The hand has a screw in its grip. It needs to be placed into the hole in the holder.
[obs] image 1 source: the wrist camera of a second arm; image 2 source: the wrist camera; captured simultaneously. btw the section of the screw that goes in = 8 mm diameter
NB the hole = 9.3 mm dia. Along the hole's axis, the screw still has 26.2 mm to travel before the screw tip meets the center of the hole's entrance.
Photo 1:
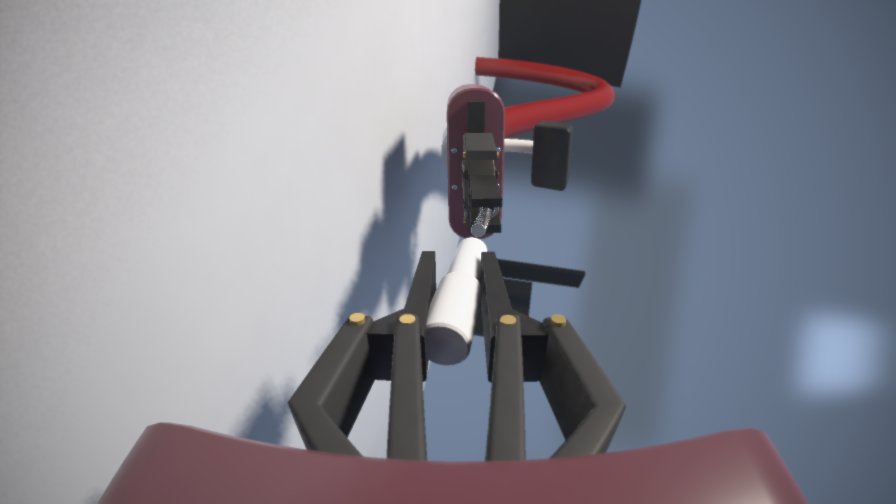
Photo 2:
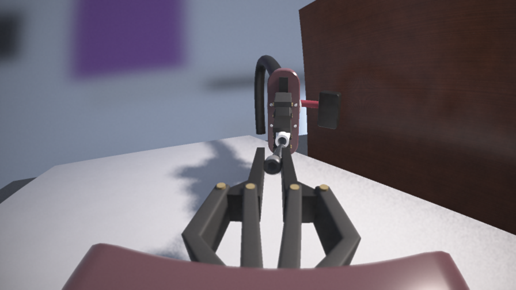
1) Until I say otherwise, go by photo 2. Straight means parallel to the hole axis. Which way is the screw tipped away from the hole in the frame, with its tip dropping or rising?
dropping

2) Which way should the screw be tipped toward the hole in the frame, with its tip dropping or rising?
rising

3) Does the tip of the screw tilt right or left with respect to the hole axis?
Right
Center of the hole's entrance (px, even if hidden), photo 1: (472, 251)
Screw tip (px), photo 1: (478, 230)
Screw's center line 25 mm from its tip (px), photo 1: (484, 218)
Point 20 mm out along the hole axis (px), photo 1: (477, 235)
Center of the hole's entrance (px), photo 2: (282, 141)
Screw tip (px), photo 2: (281, 148)
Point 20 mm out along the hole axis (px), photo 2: (281, 146)
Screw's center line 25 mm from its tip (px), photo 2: (278, 154)
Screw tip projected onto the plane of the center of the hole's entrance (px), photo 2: (282, 141)
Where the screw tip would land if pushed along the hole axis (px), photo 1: (471, 250)
